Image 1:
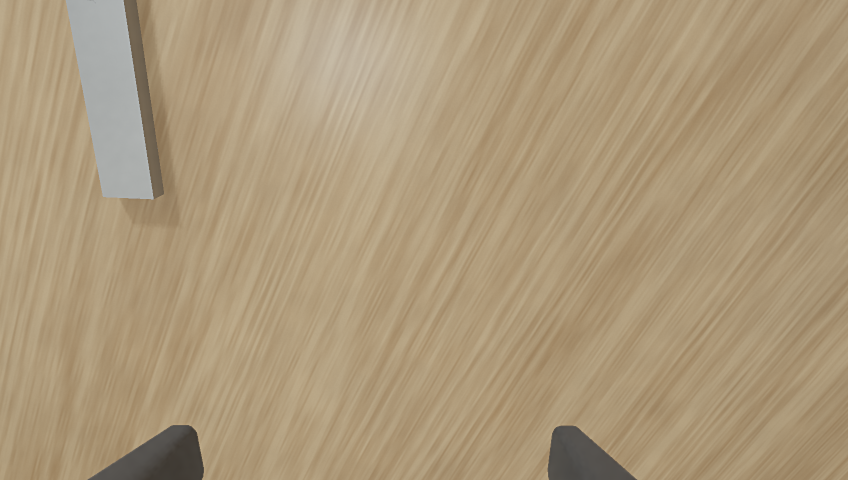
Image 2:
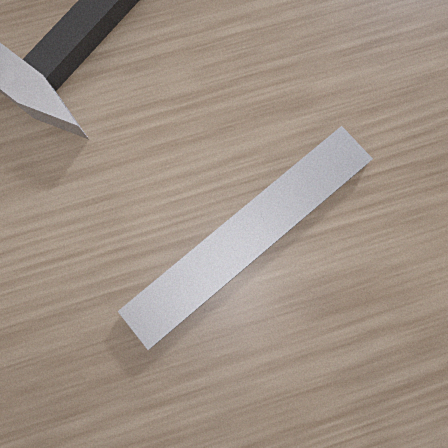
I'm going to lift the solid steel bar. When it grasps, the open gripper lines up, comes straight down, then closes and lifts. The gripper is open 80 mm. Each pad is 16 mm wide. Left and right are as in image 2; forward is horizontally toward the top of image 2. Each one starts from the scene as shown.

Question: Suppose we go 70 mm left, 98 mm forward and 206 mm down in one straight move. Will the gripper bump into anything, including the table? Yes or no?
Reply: Yes

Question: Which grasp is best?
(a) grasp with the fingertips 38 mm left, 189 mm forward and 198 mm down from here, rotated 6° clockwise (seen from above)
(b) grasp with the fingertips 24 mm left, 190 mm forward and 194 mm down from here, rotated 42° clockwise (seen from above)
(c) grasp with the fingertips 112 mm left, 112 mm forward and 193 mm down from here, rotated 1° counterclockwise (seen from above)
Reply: (a)

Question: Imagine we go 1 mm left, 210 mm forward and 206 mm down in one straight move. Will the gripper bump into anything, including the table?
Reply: Yes
